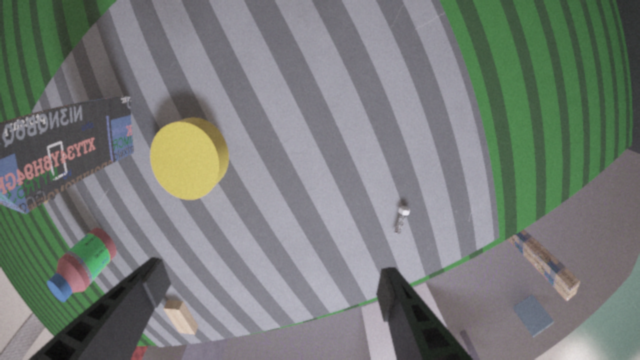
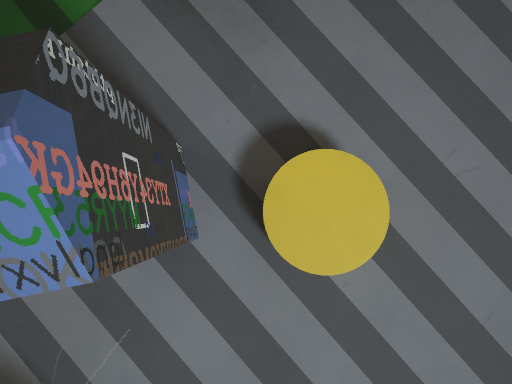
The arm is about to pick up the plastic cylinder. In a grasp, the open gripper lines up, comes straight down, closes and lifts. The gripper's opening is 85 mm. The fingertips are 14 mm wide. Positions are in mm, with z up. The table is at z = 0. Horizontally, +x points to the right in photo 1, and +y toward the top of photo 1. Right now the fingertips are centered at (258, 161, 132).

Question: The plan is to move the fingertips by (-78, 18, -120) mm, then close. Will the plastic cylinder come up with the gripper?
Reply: Yes.

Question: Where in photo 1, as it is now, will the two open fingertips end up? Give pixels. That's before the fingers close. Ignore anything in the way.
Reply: (155, 155) and (245, 154)
